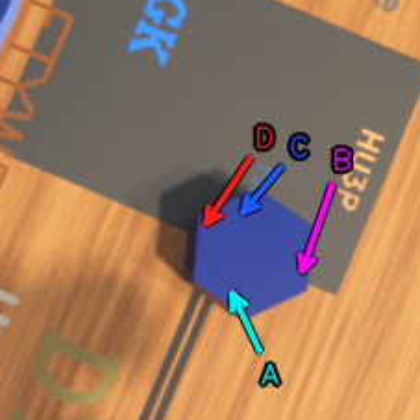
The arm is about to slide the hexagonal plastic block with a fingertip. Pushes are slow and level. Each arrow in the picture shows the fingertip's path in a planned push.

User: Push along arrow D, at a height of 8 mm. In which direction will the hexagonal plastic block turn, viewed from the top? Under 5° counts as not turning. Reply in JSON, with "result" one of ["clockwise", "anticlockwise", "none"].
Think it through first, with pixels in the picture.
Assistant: The push goes from [249, 158] to [206, 223].
In the picture, it goes mostly down.
The center of mass is at [246, 254].
The push's line passes left of the center of mass.
Pushing down, left of the center of mass, turns it counterclockwise.
Answer: {"result": "anticlockwise"}
